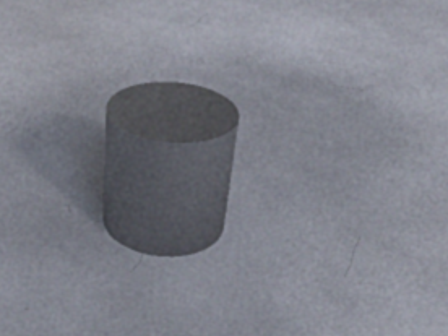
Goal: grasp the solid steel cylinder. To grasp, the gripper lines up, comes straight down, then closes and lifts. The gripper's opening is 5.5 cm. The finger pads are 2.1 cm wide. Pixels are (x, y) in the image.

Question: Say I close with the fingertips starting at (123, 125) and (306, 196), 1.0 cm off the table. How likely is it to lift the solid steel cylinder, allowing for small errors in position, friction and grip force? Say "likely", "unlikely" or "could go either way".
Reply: could go either way
